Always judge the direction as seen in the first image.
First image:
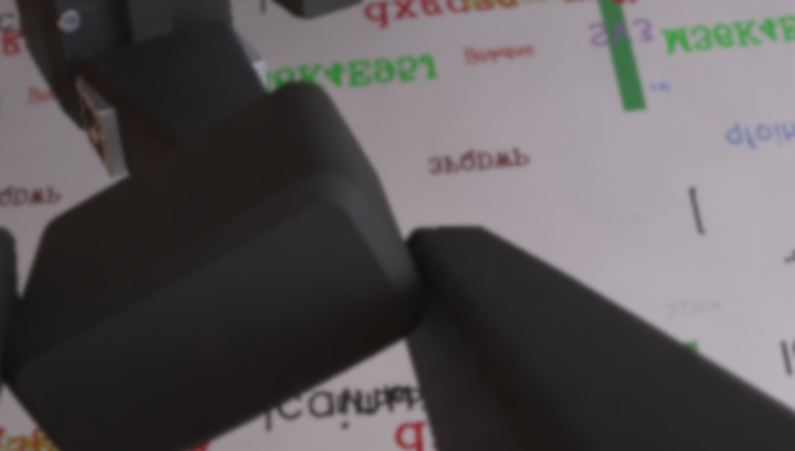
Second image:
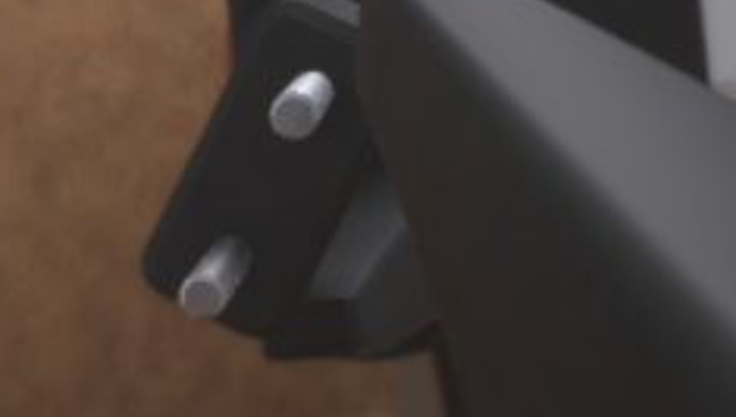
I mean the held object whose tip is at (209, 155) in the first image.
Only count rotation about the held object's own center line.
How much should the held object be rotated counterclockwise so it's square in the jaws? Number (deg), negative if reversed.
-32
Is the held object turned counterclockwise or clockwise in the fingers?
counterclockwise
